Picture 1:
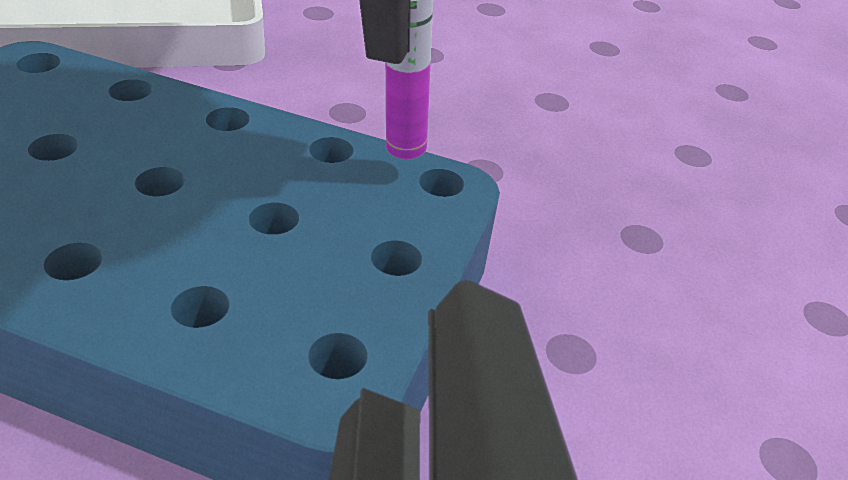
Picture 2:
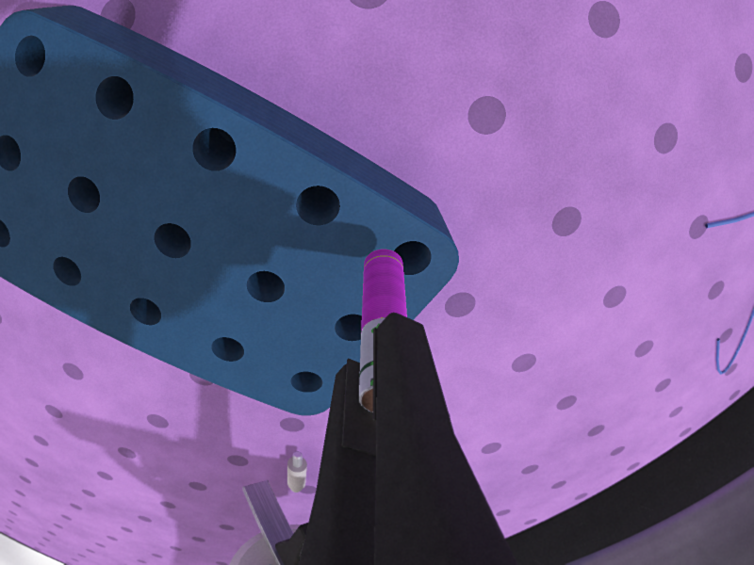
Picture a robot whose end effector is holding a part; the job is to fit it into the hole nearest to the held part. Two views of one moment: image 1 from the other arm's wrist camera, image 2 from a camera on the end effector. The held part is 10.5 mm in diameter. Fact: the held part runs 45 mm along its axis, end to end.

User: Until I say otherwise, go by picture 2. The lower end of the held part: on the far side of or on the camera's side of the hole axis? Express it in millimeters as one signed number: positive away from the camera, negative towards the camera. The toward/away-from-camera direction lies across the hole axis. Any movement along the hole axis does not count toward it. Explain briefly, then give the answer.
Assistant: Picture 2: leading end at [383, 264], hole at [411, 258]
Picture 1: leading end at [406, 146], hole at [441, 182]
Let g be the gap along the axis, d the offset away from picture 2's camera, and s the offset to the right in picture 2
s ≈ -8.0 mm
In picture 2 it looks -0.5 mm out along the axis: 0.55 g + 0.83 d + 0.05 s = -0.5
In picture 1 it looks 7.8 mm out along the axis: 0.8 g - 0.51 d + 0.32 s = 7.8
Solving: g = 9.1 mm, d = -6.1 mm
=> -6.1
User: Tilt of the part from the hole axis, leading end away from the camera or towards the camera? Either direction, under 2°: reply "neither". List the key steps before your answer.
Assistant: If it were straight, the part would be seen about 34° from end-on
It's seen about 37° from end-on
Its back end leans 37 - 34 = 3° away from the camera, so its leading end points towards the camera
=> towards
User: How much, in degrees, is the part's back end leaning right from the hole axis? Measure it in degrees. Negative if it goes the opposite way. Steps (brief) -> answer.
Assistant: Leading end at [383, 264]
20 mm back along its center line: [384, 315]
If it were straight, that would be at [391, 311]
The difference has a component of 7.8 px left
At about 4.31 px/mm, that's 7.8 / 4.31 = 1.8 mm
Its back end leans asin(1.8 / 20) = 5° that way, so its leading end points right
=> -5
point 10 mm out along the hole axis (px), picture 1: [445, 151]
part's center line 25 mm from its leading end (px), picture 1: [407, 63]
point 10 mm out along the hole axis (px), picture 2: [416, 277]
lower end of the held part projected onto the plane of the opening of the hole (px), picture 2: [380, 246]
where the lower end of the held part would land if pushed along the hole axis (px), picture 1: [403, 175]
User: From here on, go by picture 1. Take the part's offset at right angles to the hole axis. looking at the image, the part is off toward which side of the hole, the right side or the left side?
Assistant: the left side
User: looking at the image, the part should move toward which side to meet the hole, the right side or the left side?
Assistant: the right side
